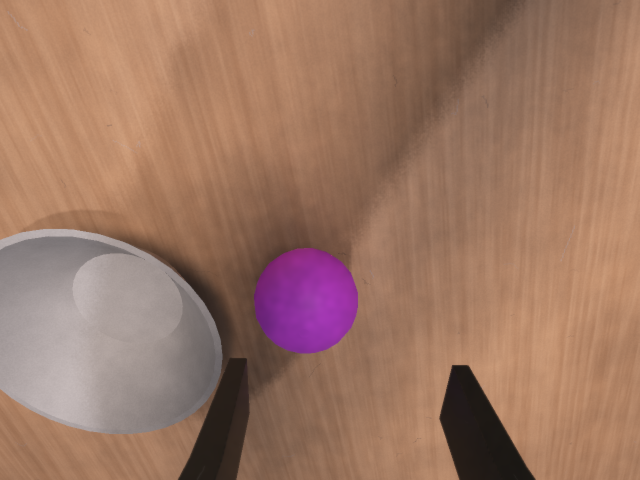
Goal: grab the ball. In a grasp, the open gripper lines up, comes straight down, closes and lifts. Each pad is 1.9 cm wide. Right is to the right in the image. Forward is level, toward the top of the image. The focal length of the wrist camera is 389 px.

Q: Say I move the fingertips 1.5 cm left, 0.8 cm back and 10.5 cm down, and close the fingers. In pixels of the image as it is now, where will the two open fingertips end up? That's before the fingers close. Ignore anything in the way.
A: [255, 238] and [355, 242]

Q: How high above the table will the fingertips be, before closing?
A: 1.6 cm

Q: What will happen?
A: It slips out as the fingers close.

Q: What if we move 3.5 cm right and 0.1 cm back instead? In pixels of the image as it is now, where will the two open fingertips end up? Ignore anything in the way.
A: [383, 389] and [579, 395]

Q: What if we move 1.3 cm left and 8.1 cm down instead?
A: [248, 245] and [362, 249]

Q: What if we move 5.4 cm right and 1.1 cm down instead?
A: [446, 357] and [625, 363]

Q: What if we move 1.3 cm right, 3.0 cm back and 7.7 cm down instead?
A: [308, 306] and [416, 310]

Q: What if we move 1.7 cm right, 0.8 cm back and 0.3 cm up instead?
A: [312, 420] and [508, 426]

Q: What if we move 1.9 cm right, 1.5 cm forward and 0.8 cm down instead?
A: [320, 320] and [515, 327]

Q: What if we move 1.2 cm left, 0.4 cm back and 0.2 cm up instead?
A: [203, 403] and [400, 409]
